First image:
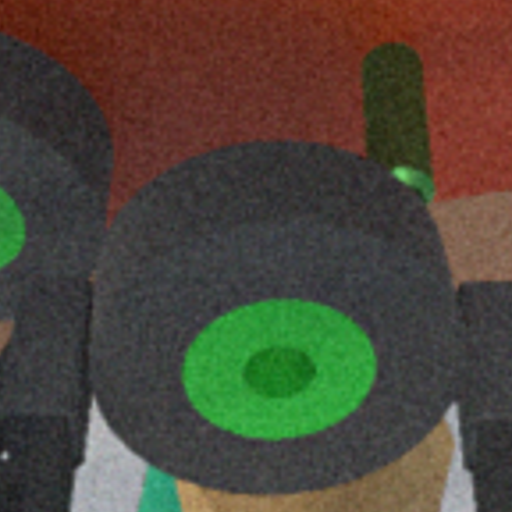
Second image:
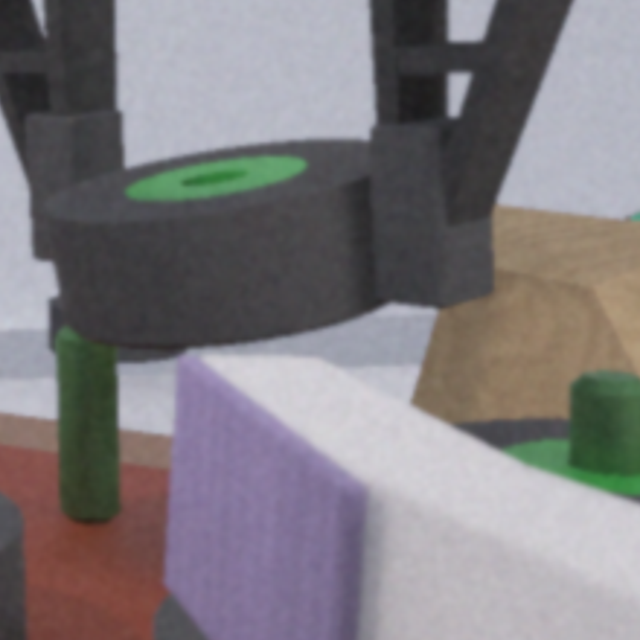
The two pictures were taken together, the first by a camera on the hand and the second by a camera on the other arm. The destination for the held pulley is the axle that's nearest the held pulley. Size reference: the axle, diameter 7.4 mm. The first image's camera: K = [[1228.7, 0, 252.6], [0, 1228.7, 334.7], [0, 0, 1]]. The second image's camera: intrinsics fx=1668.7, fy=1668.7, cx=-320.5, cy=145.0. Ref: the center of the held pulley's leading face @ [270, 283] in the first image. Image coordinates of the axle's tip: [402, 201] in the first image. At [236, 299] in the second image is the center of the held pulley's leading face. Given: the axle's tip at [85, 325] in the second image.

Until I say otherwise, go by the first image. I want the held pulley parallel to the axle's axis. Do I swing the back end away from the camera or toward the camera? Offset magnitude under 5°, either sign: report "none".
Away
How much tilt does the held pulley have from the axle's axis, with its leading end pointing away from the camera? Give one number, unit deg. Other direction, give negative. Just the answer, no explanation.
9
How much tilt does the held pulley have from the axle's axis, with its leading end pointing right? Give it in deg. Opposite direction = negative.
-5
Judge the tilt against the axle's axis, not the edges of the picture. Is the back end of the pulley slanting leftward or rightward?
It slants rightward.
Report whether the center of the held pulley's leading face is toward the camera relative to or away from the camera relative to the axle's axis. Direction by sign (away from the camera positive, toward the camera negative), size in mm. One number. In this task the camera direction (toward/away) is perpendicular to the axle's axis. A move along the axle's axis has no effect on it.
9
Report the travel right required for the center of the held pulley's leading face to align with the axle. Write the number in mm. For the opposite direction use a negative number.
15
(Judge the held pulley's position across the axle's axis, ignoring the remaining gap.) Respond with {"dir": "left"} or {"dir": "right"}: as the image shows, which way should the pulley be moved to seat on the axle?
{"dir": "right"}
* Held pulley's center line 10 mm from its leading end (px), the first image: [276, 342]
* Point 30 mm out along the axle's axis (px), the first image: [419, 430]
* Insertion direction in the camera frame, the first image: [0.02, -0.79, 0.62]
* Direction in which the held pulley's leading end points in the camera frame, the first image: [-0.05, -0.68, 0.74]
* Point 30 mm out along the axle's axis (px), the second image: [80, 77]
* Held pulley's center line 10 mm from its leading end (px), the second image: [221, 216]
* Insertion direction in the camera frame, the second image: [0.04, 1.00, 0.07]
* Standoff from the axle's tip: 3 mm
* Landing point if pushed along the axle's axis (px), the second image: [237, 329]
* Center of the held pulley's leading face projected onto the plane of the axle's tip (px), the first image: [270, 260]
